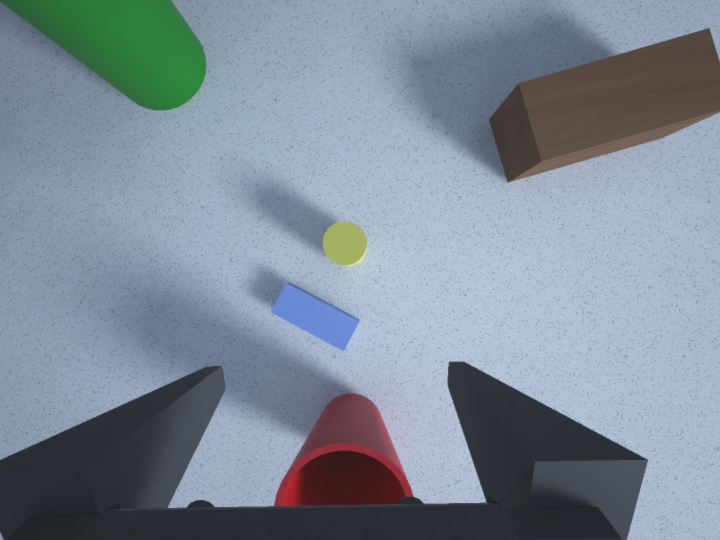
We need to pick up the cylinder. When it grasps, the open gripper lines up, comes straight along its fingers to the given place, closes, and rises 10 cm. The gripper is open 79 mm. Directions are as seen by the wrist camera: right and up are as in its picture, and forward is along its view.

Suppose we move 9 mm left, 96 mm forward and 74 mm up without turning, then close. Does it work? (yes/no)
no
